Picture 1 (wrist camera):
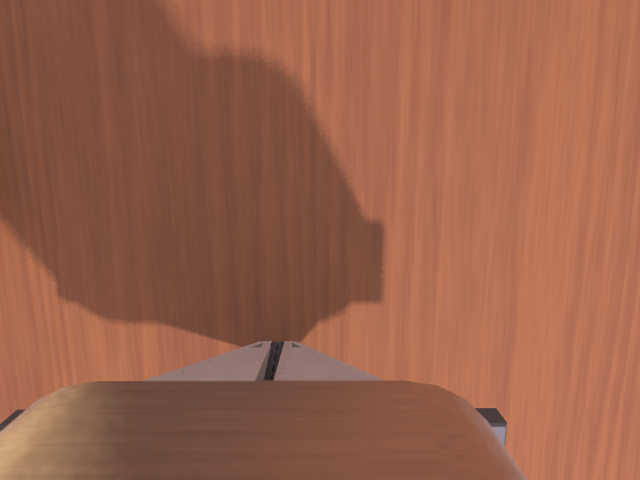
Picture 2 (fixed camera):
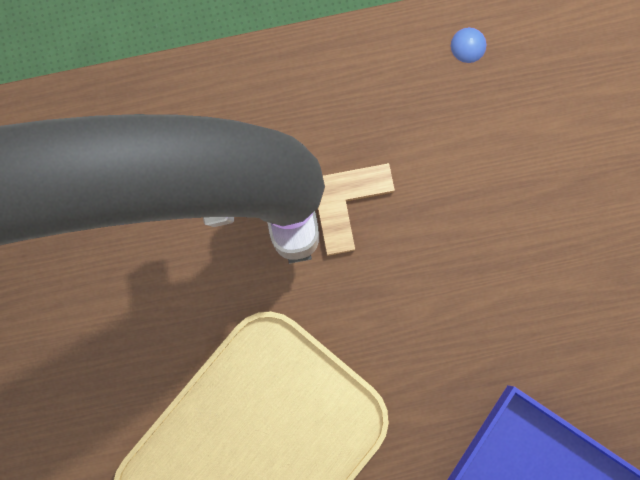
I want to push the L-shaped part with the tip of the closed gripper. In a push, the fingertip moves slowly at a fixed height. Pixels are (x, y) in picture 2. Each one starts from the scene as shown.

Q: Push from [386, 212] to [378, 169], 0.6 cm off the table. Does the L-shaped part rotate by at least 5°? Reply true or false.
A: true

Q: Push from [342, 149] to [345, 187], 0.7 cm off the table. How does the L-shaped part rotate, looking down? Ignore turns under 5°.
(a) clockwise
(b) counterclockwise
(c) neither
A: c

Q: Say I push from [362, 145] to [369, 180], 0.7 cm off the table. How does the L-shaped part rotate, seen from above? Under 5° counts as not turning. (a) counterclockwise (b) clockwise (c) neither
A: b

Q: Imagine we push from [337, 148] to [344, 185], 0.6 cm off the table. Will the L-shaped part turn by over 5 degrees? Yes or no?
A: No

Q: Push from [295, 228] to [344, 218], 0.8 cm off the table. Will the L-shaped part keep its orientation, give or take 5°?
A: No

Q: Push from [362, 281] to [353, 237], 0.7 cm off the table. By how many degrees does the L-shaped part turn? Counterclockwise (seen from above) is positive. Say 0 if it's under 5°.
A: 0

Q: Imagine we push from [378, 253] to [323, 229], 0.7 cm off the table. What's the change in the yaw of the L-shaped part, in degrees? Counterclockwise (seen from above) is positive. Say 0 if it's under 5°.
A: -36

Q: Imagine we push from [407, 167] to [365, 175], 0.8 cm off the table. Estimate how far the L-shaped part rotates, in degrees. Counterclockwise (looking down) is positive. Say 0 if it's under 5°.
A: 11

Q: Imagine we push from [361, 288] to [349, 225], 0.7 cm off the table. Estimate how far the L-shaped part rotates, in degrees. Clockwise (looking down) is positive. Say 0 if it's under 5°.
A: 0

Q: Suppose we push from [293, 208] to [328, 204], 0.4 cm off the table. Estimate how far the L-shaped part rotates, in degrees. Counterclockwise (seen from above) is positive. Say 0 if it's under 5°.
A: 0

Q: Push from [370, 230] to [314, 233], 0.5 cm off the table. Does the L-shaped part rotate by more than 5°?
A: Yes

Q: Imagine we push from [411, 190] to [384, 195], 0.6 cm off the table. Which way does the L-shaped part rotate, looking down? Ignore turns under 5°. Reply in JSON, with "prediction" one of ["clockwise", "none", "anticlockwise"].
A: {"prediction": "none"}
